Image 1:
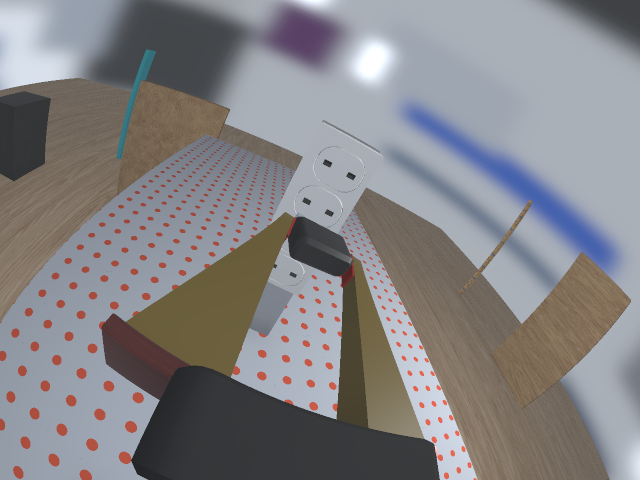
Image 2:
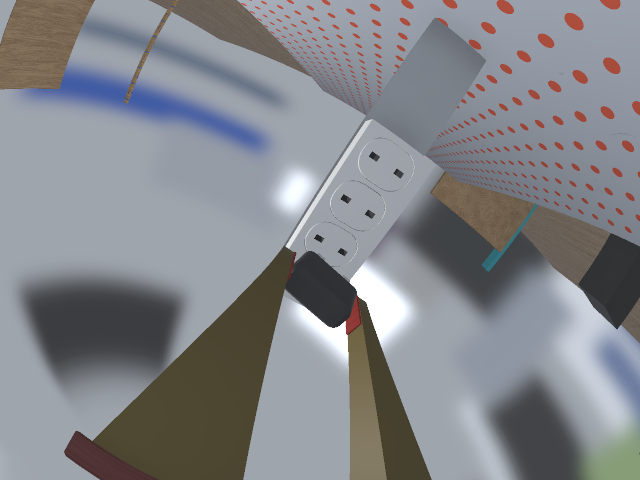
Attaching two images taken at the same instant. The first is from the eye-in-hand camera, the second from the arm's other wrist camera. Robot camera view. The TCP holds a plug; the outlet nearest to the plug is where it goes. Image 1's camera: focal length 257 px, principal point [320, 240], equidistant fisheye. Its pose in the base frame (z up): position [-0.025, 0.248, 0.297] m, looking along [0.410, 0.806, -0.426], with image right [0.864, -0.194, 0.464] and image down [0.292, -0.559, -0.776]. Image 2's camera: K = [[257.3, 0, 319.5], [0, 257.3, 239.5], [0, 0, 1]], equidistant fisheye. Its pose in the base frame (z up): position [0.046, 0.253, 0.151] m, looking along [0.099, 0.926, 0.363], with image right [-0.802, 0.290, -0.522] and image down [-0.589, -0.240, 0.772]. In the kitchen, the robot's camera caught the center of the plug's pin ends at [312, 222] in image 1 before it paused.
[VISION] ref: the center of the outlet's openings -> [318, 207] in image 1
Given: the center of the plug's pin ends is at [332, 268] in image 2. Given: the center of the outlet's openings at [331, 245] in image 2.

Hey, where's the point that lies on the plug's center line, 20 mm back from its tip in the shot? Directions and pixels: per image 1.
[316, 237]
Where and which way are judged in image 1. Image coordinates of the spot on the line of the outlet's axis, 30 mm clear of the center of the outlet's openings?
[314, 220]
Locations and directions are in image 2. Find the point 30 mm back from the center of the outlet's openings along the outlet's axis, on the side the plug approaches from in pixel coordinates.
[331, 263]
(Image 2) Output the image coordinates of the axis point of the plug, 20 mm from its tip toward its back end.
[325, 280]
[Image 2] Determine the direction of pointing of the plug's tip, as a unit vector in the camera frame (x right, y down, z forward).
[0.26, -0.25, 0.93]
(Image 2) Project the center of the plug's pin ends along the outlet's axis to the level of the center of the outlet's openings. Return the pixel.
[332, 246]
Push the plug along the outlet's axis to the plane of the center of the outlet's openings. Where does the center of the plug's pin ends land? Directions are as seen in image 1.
[316, 206]
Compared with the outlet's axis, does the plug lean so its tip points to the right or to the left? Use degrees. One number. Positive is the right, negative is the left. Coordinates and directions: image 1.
-14.8
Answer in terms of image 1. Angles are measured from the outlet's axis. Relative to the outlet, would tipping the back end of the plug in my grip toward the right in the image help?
No
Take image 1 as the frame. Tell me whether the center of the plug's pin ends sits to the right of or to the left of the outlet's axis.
left
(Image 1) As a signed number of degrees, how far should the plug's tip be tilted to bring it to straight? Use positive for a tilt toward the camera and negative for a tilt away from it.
-4.6°
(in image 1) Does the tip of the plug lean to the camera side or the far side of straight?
It leans to the camera side, by 4.6°.
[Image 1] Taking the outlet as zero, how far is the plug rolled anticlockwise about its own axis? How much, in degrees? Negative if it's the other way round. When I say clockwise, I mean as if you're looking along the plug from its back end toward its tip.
-6.7
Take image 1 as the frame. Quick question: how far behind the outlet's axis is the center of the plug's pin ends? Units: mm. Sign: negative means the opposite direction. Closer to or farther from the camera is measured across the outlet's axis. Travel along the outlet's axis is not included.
-0.2
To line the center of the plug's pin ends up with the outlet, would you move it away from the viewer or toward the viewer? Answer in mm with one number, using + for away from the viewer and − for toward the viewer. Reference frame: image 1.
0.2
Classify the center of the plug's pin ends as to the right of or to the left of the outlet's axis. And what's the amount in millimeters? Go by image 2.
1.1 mm right
